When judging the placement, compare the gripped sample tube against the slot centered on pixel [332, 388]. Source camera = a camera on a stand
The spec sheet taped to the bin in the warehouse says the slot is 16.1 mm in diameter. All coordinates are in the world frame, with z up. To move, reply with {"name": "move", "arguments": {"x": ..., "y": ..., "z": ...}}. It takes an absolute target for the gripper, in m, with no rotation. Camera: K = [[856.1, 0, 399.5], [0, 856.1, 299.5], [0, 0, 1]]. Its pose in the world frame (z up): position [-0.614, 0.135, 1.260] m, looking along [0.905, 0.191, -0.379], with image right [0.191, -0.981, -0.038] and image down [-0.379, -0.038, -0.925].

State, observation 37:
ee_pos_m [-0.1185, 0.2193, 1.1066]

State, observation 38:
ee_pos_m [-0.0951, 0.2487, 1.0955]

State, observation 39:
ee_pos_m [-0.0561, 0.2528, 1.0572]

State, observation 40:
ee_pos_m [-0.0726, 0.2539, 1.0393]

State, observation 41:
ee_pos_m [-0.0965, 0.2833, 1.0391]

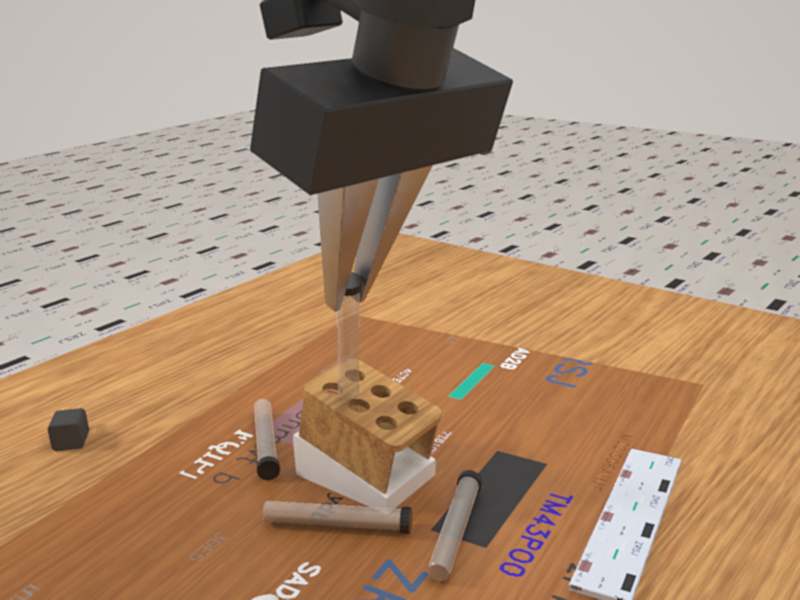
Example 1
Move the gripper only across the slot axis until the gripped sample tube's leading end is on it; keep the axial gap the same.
{"name": "move", "arguments": {"x": -0.0891, "y": 0.2967, "z": 1.0430}}
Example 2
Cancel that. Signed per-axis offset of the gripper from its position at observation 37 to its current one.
[0.0220, 0.0640, -0.0675]
